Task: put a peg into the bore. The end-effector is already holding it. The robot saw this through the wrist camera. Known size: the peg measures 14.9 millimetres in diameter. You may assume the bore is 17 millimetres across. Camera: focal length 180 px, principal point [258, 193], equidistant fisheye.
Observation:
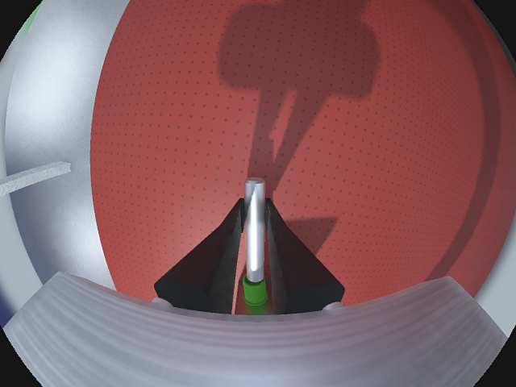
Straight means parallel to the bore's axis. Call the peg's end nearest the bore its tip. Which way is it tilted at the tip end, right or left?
left
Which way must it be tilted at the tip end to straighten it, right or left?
right
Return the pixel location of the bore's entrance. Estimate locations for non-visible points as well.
[253, 278]
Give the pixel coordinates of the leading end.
[255, 277]
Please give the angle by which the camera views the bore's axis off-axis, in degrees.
46°
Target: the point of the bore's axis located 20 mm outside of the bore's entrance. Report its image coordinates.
[252, 262]
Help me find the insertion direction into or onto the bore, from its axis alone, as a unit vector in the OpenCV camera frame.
[0.05, 0.96, 0.28]
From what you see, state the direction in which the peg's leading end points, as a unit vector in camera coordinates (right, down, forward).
[0.00, 0.96, 0.28]
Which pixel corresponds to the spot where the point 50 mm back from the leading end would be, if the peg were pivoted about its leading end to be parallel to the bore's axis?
[251, 228]
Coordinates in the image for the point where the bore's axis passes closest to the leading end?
[253, 276]
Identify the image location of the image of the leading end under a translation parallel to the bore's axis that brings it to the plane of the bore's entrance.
[255, 279]
